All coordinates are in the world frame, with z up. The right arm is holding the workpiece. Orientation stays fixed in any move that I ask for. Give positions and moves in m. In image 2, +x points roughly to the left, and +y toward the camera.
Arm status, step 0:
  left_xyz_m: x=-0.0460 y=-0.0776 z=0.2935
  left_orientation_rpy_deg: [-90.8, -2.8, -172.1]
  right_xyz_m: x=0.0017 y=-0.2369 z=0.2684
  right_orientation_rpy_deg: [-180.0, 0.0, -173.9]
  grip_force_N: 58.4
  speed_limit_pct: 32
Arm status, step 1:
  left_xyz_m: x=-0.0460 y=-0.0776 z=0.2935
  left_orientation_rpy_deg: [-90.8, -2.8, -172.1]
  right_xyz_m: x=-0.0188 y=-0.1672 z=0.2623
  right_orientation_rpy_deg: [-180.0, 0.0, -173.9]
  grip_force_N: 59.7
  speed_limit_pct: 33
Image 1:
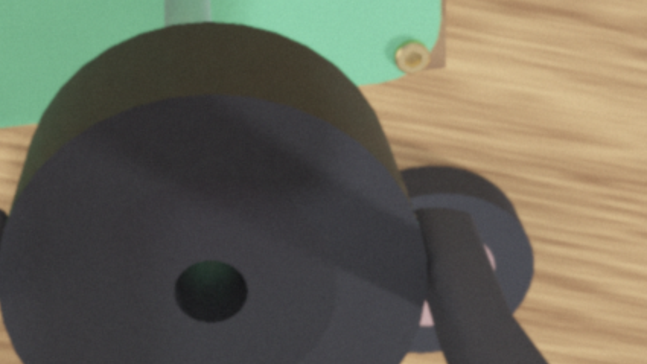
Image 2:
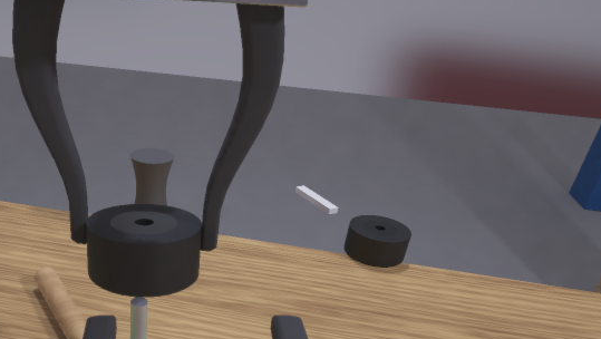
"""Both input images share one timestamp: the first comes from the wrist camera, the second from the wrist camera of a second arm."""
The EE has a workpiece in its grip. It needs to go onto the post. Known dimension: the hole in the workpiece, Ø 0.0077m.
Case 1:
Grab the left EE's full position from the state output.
x=-0.0460 y=-0.0776 z=0.2935

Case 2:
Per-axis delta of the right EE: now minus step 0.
x=-0.0205 y=0.0697 z=-0.0061

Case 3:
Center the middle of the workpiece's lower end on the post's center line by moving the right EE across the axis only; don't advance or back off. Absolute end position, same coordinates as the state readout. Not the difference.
x=-0.0171 y=-0.1677 z=0.2623

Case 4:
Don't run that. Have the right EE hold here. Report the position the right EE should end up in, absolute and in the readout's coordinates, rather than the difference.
x=-0.0188 y=-0.1672 z=0.2623
